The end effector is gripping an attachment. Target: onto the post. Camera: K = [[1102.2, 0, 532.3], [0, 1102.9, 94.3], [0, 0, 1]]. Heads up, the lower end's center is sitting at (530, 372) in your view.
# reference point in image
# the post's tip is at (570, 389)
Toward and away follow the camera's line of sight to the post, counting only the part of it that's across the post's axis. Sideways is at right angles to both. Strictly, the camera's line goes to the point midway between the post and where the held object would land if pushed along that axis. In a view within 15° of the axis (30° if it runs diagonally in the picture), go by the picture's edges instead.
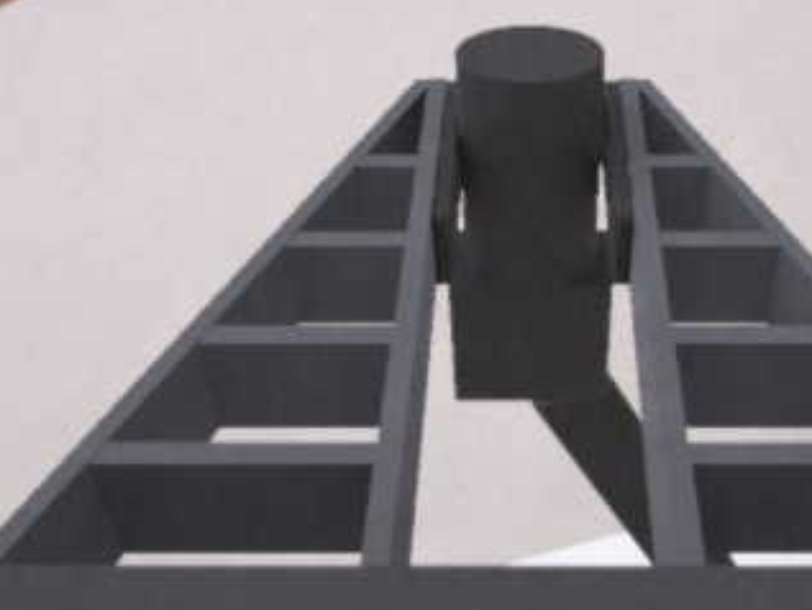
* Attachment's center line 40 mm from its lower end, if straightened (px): (369, 150)

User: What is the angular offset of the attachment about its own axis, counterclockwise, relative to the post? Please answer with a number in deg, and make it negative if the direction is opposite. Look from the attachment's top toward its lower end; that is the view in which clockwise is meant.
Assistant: 0.0

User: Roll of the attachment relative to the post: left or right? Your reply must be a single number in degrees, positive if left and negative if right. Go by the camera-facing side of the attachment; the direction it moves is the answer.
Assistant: 0.0

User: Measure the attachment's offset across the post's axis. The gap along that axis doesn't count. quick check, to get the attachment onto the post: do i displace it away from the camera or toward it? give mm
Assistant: away from the camera, 6.6 mm

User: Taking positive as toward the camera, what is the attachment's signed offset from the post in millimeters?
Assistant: +6.6 mm
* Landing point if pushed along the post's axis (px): (574, 432)
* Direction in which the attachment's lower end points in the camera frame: [0.00, 0.81, 0.58]

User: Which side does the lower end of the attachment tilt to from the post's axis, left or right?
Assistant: Left

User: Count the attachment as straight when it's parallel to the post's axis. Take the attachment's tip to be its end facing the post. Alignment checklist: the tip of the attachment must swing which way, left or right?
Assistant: right
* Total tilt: 25.5 degrees
